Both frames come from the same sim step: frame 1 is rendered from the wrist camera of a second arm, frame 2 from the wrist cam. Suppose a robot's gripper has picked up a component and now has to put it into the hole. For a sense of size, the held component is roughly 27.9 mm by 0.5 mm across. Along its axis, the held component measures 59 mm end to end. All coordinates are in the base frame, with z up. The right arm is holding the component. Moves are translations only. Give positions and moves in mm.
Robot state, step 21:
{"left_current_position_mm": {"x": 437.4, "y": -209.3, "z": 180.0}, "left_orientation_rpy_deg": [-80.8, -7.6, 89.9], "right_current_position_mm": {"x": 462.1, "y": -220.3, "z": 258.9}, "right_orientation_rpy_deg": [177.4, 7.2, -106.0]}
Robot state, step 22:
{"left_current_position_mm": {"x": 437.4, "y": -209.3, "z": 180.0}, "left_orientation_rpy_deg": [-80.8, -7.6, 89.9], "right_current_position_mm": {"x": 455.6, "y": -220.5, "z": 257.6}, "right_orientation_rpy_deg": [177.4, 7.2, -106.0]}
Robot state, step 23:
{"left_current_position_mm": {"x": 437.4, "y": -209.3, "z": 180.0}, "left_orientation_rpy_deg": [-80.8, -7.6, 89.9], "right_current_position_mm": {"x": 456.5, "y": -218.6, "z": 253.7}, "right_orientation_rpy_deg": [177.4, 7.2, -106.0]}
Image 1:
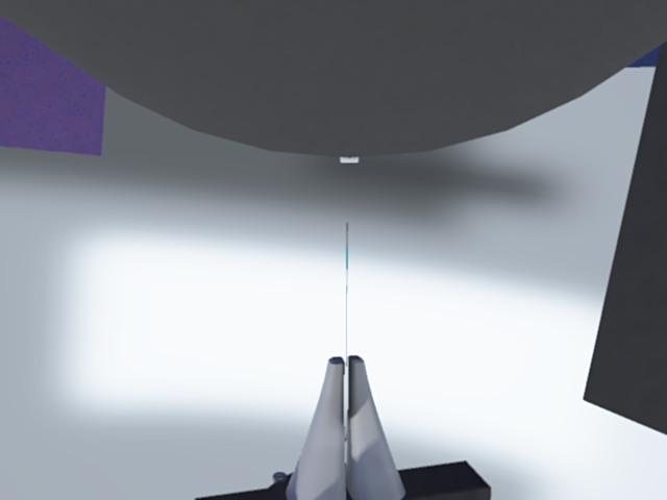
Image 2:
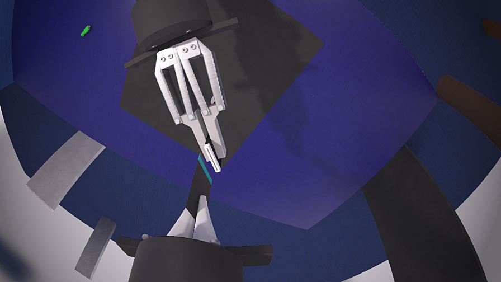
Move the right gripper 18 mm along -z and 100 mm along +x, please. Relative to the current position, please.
{"x": 100.0, "y": 0.0, "z": -18.0}
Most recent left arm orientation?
[-80.8, -7.6, 89.9]
